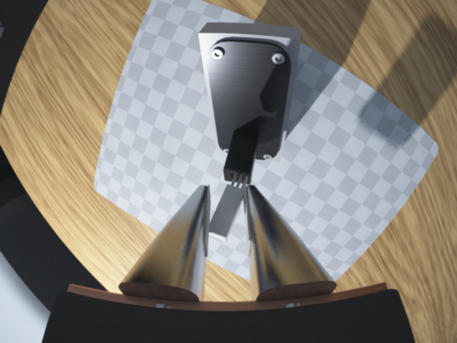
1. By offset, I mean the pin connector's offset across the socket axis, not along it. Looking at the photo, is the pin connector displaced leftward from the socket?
No
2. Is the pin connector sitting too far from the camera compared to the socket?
No
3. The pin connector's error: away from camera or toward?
Toward the camera.
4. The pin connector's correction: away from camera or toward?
Away from the camera.
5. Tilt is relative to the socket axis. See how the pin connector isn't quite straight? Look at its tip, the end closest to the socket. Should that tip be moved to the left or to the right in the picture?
Left
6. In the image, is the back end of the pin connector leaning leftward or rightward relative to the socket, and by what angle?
Leftward, 9°
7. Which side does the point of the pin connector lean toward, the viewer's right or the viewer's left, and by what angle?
The viewer's right, 9°
